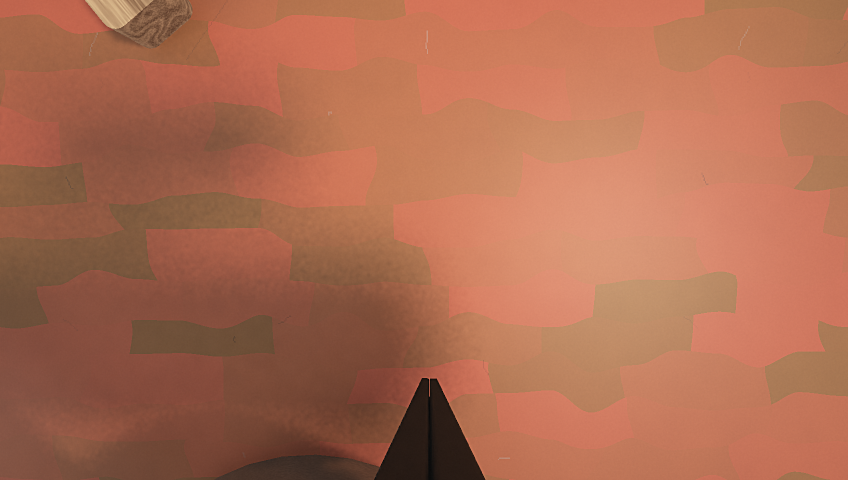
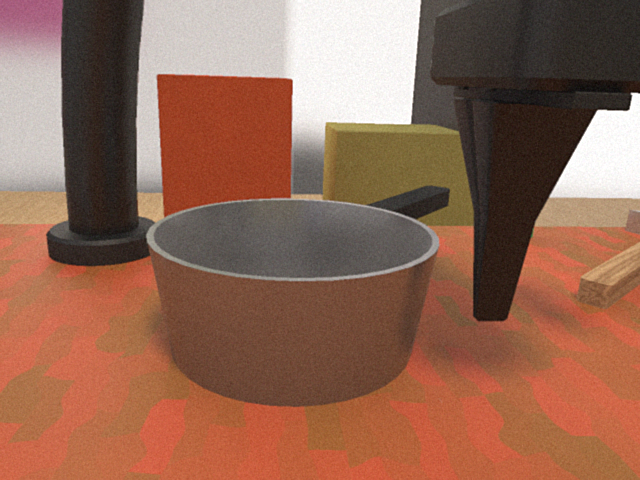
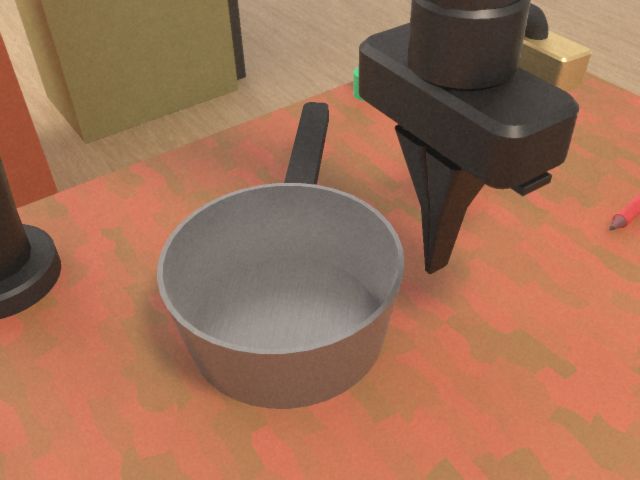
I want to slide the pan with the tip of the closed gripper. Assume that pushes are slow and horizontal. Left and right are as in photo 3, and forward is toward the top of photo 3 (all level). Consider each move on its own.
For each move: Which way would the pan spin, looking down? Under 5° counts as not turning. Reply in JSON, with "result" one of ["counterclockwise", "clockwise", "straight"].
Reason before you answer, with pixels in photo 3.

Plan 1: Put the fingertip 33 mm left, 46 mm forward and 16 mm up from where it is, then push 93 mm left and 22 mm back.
Center of mass: (286, 294)
Path: (385, 210) to (258, 233)
Looking along the push, its line passes 44 mm right of the center of mass.
Pushing on the right turns it counterclockwise.
Answer: {"result": "counterclockwise"}

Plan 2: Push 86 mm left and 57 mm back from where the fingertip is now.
Center of mass: (286, 294)
Path: (436, 269) to (313, 333)
Looking along the push, its line passes 44 mm left of the center of mass.
Pushing on the left turns it clockwise.
Answer: {"result": "clockwise"}

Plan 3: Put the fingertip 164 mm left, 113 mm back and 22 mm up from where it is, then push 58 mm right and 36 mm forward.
Center of mass: (286, 294)
Path: (170, 387) to (277, 335)
Looking along the push, its line passes 50 mm right of the center of mass.
Pushing on the right turns it counterclockwise.
Answer: {"result": "counterclockwise"}
